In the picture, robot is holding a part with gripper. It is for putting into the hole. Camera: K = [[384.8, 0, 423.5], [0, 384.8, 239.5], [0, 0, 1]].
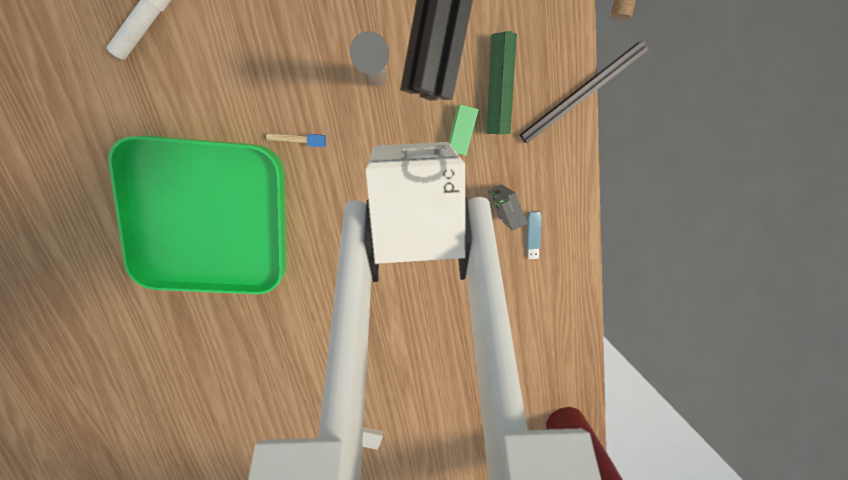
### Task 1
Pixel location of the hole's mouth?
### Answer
(423, 151)

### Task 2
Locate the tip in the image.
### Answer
(426, 94)

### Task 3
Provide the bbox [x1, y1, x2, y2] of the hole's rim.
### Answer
[404, 147, 444, 156]

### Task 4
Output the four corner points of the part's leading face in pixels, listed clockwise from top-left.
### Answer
(399, 90), (421, 88), (452, 99), (430, 100)

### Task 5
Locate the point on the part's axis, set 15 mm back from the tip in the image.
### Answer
(437, 33)

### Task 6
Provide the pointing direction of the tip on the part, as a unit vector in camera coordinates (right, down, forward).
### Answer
[-0.20, 0.97, 0.17]

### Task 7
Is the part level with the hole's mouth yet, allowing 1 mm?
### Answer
No

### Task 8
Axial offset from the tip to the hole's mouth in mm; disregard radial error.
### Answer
17 mm

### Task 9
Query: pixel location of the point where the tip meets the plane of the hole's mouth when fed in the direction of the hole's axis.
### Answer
(428, 158)

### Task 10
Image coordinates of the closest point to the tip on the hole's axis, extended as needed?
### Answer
(421, 93)

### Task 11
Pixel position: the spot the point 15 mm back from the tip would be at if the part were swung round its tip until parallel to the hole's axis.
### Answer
(423, 29)

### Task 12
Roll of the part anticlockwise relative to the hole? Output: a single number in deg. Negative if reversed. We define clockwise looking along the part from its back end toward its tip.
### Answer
31

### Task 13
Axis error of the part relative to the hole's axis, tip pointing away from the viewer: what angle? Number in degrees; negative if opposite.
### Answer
-13

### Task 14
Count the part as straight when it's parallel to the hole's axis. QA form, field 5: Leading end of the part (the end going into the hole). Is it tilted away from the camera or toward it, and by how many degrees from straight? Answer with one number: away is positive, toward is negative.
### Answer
-13°

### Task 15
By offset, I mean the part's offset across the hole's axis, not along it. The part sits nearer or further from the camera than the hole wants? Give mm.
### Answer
Nearer, 11 mm.

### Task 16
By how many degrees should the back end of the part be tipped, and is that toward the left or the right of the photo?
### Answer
14°, toward the left.

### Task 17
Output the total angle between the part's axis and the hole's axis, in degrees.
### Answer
19°
